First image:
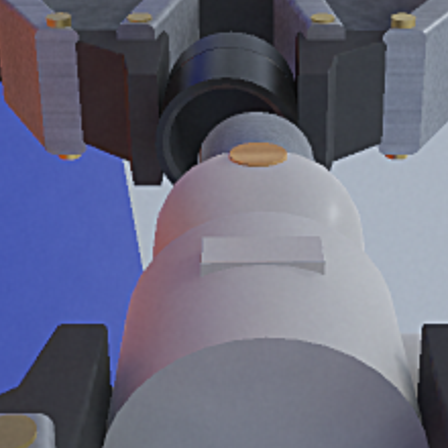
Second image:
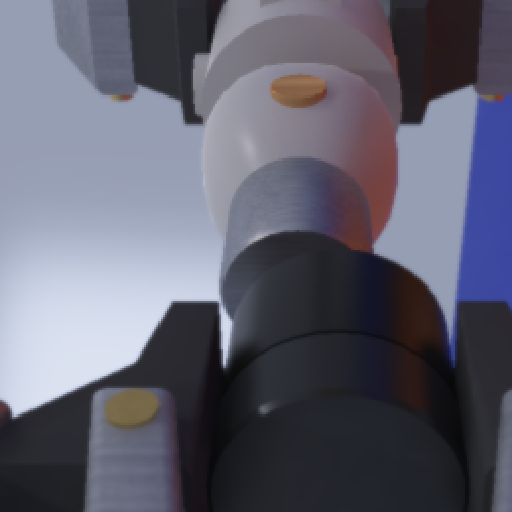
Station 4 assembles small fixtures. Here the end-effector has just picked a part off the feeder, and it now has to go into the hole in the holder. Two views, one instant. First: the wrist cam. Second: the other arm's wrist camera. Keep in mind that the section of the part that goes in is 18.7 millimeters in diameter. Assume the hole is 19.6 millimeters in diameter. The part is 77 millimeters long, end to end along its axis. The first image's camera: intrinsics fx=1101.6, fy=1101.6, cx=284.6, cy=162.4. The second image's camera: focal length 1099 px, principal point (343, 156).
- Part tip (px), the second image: (298, 294)
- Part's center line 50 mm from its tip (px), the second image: (301, 110)
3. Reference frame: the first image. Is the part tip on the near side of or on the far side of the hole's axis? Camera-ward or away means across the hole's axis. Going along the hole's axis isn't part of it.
Near side
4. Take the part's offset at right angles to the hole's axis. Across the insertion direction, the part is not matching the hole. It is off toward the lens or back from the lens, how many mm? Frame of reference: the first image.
Toward the lens, 0.9 mm.
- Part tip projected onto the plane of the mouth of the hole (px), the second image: (295, 338)
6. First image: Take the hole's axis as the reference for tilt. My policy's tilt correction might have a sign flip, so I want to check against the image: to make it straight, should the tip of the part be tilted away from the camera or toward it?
The tip should be tilted toward the camera.
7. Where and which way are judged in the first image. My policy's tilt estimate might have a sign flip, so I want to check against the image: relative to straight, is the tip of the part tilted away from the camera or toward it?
The tip is tilted away from the camera.
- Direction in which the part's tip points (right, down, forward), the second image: [0.02, 0.47, -0.88]
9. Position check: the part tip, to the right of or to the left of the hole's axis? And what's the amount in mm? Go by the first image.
Right, 4.8 mm
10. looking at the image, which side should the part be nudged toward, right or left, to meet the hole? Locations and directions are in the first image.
left
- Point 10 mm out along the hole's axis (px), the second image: (339, 293)
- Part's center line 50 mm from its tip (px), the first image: (261, 330)
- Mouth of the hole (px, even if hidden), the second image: (339, 342)
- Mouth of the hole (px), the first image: (227, 145)
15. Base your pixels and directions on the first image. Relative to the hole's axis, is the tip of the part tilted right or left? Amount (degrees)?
Left, 1°
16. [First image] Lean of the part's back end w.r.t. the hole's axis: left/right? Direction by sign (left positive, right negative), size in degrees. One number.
-1
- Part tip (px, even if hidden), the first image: (255, 164)
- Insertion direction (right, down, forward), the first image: [-0.01, -0.42, 0.91]
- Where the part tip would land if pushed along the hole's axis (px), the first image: (256, 142)
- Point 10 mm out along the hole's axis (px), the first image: (225, 170)
